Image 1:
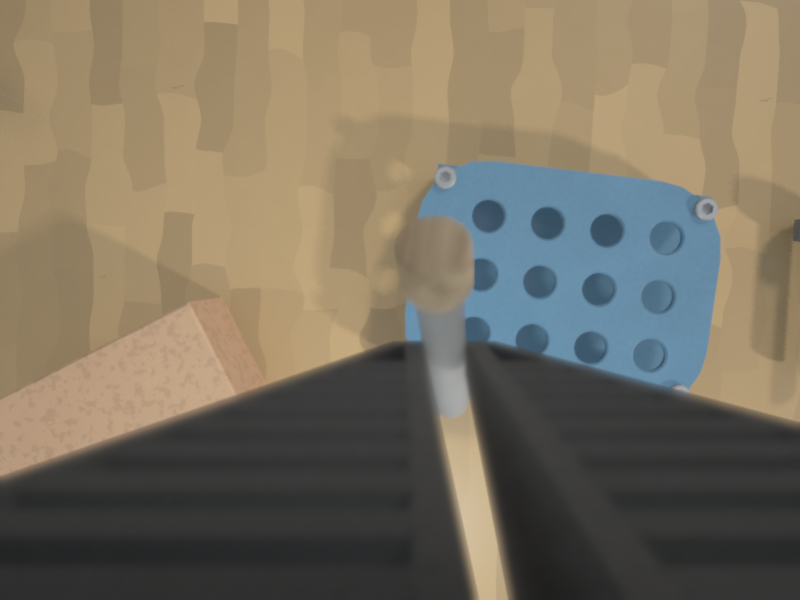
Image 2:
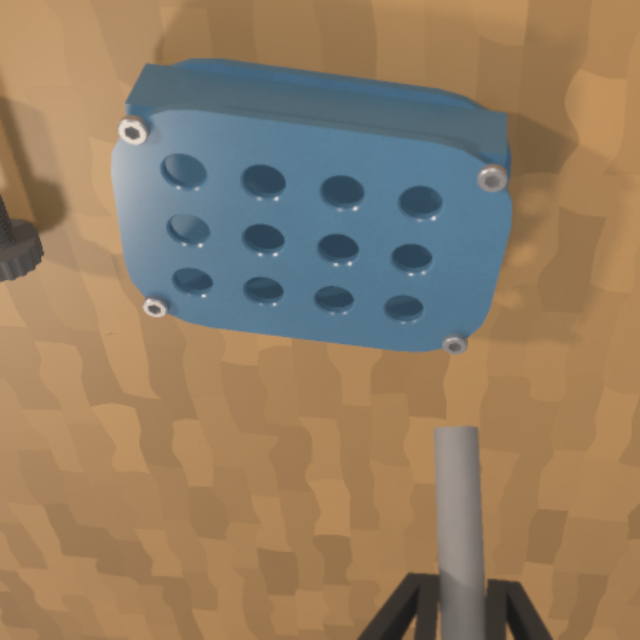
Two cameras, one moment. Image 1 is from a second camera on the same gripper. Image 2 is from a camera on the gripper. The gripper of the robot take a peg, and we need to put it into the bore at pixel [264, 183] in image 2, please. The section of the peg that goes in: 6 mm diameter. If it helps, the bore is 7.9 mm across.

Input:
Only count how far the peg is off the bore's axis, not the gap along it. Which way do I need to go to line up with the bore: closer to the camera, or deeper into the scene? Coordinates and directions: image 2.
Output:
Deeper into the scene.

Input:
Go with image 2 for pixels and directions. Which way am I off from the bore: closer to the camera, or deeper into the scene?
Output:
Closer to the camera.

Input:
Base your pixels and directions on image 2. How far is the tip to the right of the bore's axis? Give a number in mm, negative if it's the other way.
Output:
36

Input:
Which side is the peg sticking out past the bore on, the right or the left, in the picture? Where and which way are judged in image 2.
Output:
right

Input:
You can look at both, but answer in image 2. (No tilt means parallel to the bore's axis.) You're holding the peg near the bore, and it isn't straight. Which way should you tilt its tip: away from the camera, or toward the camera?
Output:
away

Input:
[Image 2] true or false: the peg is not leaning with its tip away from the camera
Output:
true

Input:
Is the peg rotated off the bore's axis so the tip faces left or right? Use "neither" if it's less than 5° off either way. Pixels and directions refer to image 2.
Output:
left

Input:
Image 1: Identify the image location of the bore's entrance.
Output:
(590, 347)

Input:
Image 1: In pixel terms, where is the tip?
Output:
(450, 400)

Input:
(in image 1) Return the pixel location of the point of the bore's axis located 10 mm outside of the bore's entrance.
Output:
(601, 352)

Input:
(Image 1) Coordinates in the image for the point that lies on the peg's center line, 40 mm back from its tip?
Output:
(436, 272)

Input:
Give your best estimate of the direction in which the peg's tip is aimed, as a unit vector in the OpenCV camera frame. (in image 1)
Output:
[0.10, 0.50, 0.86]

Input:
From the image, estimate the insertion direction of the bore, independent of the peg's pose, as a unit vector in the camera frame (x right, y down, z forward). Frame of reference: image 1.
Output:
[0.03, -0.04, 1.00]

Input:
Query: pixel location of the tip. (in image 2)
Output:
(455, 427)

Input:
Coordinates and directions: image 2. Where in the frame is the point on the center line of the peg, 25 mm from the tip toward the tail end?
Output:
(463, 625)

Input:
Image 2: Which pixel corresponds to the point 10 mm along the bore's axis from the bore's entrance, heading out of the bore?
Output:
(253, 219)

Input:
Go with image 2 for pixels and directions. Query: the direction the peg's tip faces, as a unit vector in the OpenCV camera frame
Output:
[-0.03, -0.97, 0.24]

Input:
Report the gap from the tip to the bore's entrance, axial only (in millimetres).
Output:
54 mm

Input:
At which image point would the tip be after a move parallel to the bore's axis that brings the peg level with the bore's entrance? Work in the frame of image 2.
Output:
(466, 178)

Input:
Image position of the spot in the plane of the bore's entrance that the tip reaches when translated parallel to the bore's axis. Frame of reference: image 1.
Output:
(440, 358)

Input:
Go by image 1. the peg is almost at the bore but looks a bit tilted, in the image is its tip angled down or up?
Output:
its tip is angled down.

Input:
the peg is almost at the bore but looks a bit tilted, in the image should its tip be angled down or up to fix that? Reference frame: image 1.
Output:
its tip should be angled up.
